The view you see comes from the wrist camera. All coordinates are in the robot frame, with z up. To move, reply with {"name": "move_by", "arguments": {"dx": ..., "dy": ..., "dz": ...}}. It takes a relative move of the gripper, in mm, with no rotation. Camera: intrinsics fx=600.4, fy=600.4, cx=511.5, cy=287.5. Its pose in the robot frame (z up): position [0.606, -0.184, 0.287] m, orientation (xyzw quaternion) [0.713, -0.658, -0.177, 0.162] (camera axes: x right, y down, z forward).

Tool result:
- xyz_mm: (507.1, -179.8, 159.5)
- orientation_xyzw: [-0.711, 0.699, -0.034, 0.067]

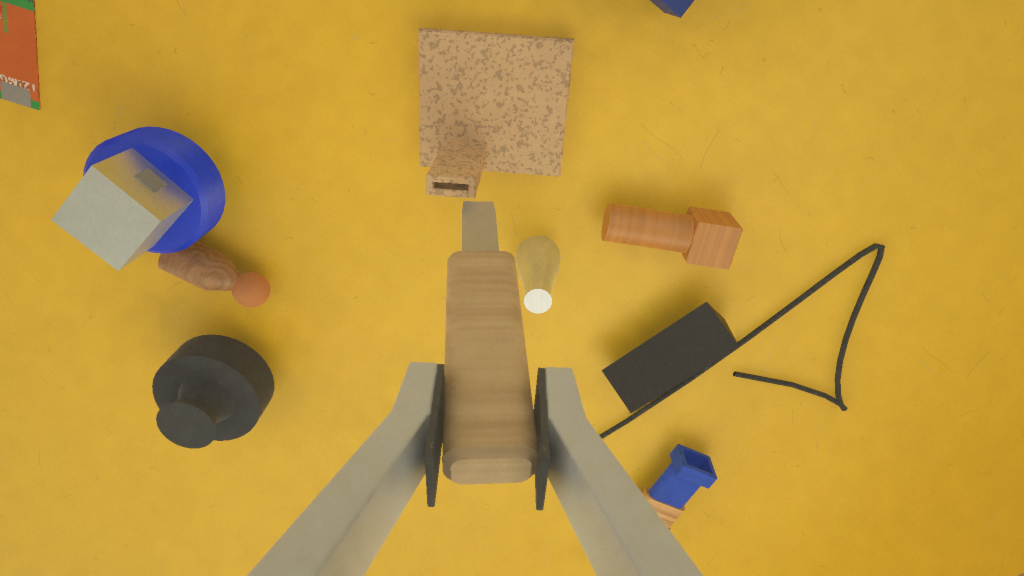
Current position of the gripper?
(507.1, -179.8, 159.5)
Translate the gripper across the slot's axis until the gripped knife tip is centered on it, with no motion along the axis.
{"name": "move_by", "arguments": {"dx": 4.9, "dy": 11.1, "dz": 0.0}}
